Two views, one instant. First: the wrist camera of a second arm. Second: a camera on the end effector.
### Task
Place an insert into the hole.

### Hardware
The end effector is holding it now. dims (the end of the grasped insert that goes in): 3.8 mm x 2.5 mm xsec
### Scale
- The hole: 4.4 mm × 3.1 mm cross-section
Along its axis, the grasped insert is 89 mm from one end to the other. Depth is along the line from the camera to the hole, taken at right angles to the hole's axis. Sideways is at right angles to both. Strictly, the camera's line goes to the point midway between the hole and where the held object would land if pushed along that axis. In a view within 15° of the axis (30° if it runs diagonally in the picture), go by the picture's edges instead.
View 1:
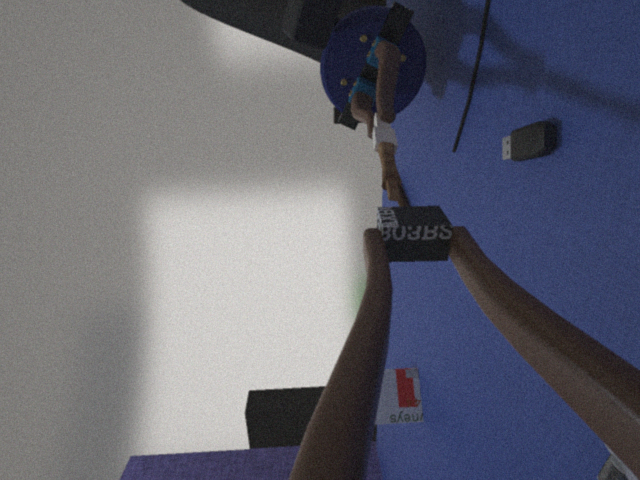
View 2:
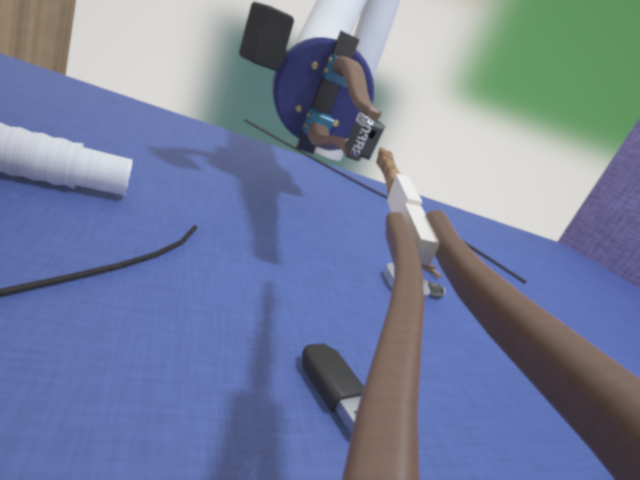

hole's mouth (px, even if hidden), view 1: (395, 221)
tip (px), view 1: (394, 198)
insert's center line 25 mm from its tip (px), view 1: (389, 168)
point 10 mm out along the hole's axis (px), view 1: (390, 208)
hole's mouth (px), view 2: (371, 134)
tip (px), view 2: (381, 150)
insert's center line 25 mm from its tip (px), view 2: (389, 169)
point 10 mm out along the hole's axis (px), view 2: (377, 140)
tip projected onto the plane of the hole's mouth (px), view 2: (369, 139)
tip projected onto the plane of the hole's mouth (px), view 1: (403, 221)
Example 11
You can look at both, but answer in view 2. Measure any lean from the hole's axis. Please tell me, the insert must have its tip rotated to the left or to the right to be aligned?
To the left.
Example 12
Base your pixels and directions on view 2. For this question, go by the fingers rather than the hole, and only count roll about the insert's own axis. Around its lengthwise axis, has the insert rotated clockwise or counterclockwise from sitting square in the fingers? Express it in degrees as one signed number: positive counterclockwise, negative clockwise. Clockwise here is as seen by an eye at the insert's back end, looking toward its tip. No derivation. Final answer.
-17
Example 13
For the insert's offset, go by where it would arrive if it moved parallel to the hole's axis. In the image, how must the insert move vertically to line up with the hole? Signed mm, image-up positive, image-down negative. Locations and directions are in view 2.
+2.3 mm
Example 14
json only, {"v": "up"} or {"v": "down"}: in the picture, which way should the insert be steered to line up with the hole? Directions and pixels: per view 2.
{"v": "up"}
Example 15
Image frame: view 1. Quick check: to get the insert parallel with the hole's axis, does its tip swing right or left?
right
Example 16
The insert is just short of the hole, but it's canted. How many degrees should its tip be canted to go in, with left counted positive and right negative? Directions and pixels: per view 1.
-6°
